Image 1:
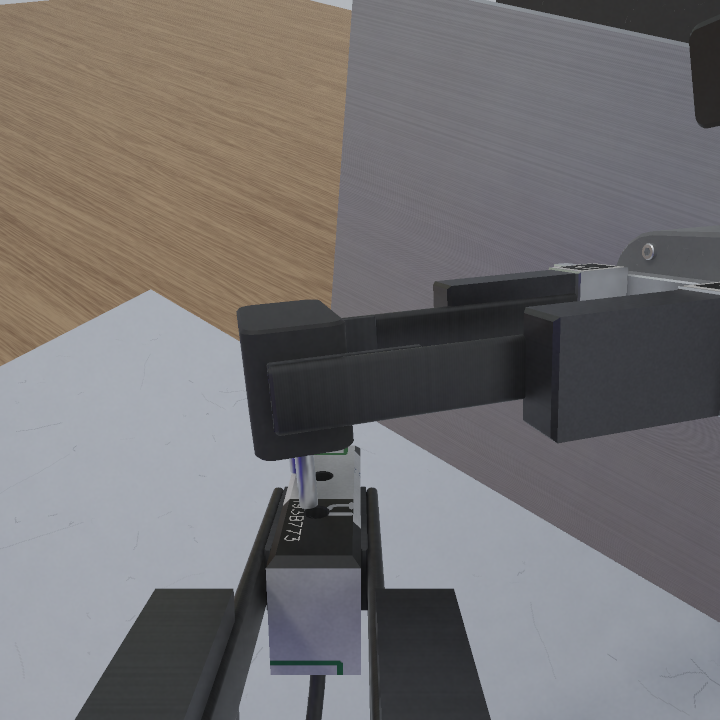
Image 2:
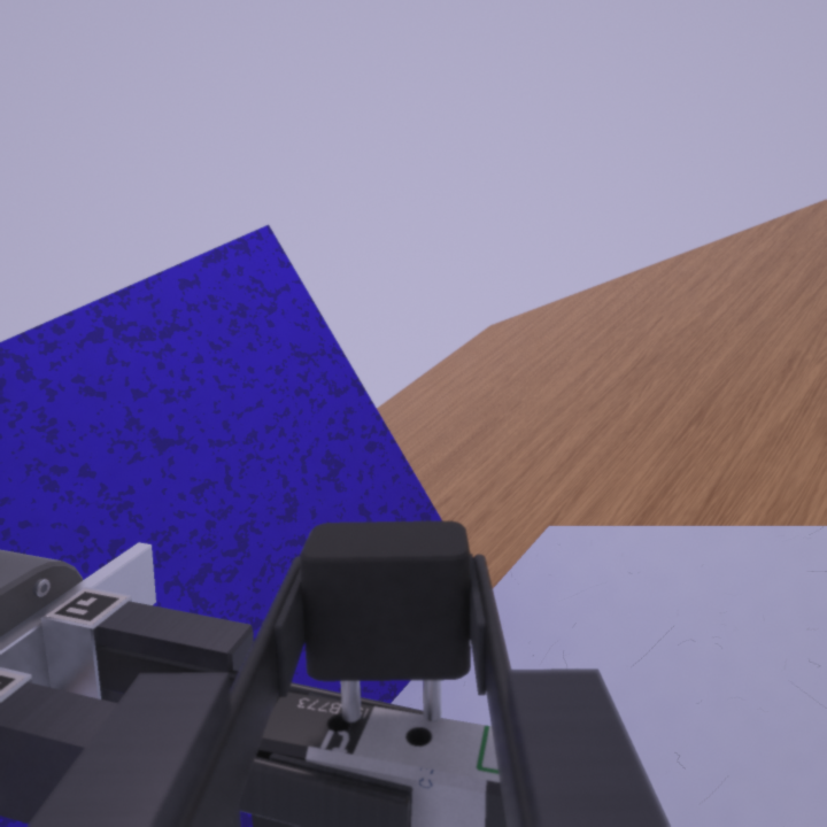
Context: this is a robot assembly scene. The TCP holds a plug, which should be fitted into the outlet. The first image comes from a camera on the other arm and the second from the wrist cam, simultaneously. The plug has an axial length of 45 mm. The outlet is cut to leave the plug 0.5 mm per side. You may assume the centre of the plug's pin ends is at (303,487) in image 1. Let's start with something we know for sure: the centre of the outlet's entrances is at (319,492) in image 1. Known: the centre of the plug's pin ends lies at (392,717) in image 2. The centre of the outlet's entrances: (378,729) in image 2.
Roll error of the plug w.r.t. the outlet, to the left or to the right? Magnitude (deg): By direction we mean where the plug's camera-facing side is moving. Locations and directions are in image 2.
14° right
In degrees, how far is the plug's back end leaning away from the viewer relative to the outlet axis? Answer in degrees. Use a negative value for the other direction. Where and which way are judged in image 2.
4
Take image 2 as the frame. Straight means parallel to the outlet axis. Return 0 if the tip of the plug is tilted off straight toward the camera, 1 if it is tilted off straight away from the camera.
0
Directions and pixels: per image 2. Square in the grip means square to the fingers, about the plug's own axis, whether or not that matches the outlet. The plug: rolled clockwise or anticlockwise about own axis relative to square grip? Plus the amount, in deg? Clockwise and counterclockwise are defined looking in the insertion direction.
0°
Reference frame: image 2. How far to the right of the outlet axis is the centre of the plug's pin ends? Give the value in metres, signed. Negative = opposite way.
0.003
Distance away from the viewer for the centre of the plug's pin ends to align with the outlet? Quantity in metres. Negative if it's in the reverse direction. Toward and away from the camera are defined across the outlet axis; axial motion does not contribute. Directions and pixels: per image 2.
-0.003
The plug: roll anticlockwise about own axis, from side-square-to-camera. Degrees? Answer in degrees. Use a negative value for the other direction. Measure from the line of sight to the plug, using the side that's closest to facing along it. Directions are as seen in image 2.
-4
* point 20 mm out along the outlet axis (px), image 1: (318,416)
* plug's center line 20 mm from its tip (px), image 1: (295,412)
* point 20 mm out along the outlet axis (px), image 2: (376,653)
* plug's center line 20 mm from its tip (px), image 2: (389,639)
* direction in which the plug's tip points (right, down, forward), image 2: [0.02, 0.98, 0.19]
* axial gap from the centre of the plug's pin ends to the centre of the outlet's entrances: 0.000 m
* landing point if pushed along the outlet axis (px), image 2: (392,718)
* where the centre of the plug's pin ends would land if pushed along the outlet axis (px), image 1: (303,489)
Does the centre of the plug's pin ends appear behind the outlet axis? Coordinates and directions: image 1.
yes
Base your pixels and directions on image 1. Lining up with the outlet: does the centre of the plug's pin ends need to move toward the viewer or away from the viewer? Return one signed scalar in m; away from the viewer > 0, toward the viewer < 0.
-0.002
